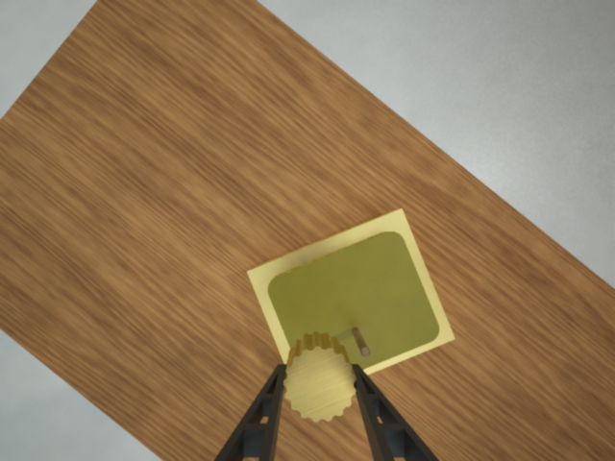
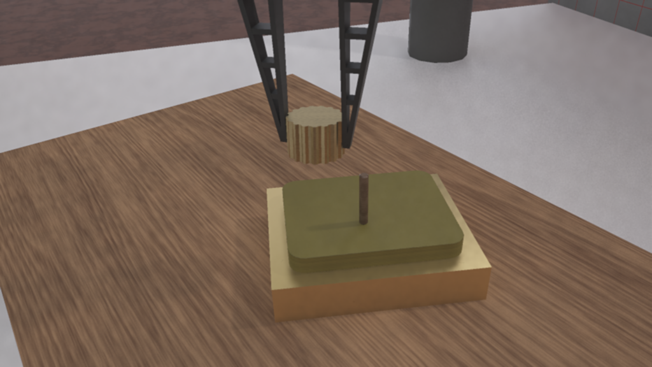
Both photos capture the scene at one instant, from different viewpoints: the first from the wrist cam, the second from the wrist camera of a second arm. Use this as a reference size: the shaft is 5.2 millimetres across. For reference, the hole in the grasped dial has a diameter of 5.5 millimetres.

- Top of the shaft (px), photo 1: (365, 352)
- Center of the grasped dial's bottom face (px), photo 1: (317, 362)
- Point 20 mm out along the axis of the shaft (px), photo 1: (375, 372)
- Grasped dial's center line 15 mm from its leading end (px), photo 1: (319, 377)
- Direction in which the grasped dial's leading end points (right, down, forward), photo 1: [0.00, 0.07, 1.00]
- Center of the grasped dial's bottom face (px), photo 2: (316, 152)
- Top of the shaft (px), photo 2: (363, 174)
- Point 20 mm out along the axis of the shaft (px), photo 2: (364, 141)
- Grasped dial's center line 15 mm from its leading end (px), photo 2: (315, 126)
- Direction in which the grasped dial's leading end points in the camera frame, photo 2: [0.01, 0.88, 0.47]
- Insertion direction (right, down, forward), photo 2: [0.03, 0.85, 0.53]
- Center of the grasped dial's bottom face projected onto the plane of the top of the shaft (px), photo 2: (317, 169)
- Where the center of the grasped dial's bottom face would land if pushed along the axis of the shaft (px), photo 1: (317, 352)
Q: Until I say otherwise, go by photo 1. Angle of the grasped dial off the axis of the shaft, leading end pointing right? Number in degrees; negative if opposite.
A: -1
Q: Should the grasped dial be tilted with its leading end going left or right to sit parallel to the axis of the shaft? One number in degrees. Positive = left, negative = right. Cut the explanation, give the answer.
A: -1
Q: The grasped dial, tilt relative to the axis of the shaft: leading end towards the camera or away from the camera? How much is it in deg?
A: 4° away
